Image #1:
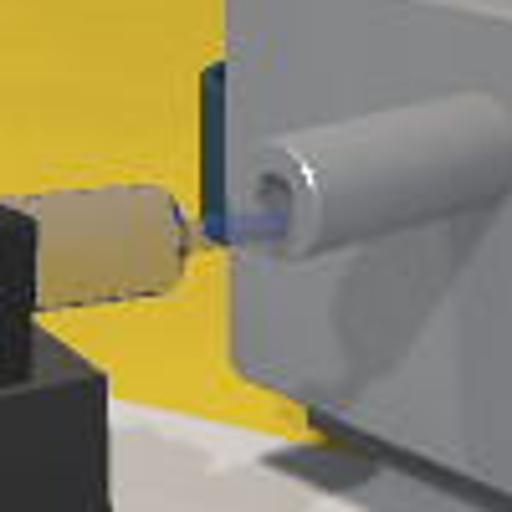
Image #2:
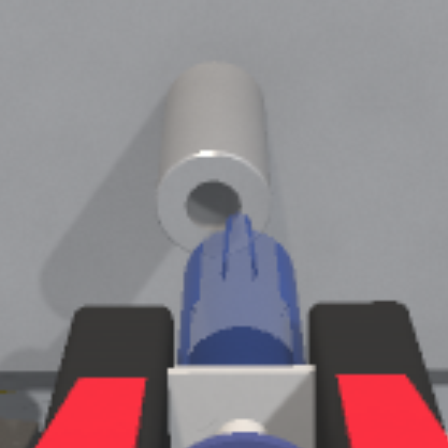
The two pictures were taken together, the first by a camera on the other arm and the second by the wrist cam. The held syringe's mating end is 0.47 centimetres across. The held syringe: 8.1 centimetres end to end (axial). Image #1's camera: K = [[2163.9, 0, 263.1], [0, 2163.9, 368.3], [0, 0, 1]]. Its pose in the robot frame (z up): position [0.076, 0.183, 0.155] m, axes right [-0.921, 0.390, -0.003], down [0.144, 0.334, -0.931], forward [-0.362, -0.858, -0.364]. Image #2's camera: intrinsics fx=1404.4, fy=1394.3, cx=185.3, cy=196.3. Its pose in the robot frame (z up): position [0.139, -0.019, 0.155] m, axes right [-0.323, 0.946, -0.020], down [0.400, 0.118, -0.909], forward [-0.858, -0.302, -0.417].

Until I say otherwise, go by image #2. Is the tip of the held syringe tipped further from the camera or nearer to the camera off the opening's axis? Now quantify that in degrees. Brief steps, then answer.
If it were straight, the held syringe would be seen about 26° from end-on
It's seen about 19° from end-on
Its rear end leans 26 - 19 = 7° nearer to the camera, so its tip points further from the camera
Answer: further, 7°

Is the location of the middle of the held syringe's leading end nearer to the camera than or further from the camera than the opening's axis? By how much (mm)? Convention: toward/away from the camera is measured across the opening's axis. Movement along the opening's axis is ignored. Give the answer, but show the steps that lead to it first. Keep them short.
Image #2: tip at (238,225), opening at (213,206)
Image #1: tip at (278,224), opening at (275,201)
Let g be the gap along the axis, d the offset away from image #2's camera, and s the offset to the right in image #2
s ≈ 3.6 mm
In image #2 it looks 2.7 mm out along the axis: 0.42 g + 0.91 d - 0.02 s = 2.7
In image #1 it looks 0.4 mm out along the axis: 0.78 g + 0.23 d - 0.58 s = 0.4
Solving: g = 2.7 mm, d = 1.8 mm
Answer: further, 1.8 mm

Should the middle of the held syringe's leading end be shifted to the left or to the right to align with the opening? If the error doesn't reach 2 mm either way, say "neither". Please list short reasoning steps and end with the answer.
Tip at (238,225), opening at (213,206)
Gap along the axis ≈ 2.6 mm
Pushed straight in, it lands at (238,217)
Its miss has a component of 25.0 px to the right
Scale that way ≈ 6.93 px/mm
Offset = 25.0 / 6.93 = 3.6 mm
Answer: left

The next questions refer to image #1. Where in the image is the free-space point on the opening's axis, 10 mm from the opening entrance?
(218,215)

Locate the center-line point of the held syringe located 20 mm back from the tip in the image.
(160,238)

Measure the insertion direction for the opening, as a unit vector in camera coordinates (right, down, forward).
[0.76, -0.24, 0.60]

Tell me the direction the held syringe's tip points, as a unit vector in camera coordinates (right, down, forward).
[0.76, -0.13, 0.64]

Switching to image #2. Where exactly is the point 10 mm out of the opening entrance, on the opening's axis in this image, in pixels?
(212,236)

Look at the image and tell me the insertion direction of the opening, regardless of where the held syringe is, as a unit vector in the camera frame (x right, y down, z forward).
[0.02, -0.42, 0.91]

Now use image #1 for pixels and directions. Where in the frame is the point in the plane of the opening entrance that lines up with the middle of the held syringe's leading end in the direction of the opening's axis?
(293,220)

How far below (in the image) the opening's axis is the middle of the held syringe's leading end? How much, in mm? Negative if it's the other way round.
3.1

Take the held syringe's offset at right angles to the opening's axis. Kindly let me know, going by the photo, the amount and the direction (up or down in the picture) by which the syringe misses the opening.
Down, 3.1 mm
